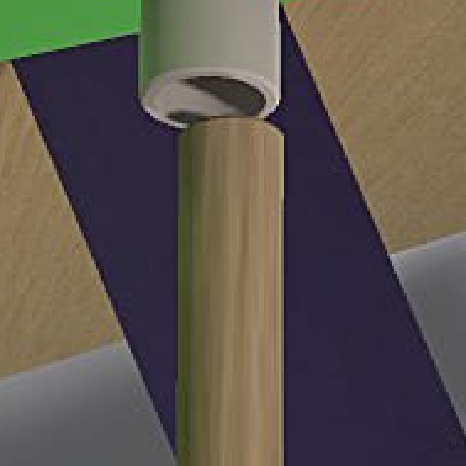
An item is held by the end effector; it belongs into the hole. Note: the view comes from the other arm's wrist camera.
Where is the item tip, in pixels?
[230, 134]
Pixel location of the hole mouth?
[209, 102]
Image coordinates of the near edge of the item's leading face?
[231, 114]
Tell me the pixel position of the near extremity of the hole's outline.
[208, 76]
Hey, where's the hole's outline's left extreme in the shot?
[153, 103]
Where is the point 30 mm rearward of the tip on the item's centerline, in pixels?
[229, 401]
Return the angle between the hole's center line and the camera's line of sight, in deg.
66°
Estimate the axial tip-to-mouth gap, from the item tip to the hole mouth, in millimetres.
2.1 mm
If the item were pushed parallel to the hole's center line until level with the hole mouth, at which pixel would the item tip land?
[230, 115]
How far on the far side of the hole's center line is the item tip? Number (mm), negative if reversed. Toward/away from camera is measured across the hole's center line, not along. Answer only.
3.2
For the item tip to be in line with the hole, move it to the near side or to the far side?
near side
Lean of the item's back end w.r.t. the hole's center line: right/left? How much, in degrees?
0°
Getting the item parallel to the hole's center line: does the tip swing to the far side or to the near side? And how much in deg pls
far side, 1°
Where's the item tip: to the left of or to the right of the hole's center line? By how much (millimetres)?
right, 2.4 mm
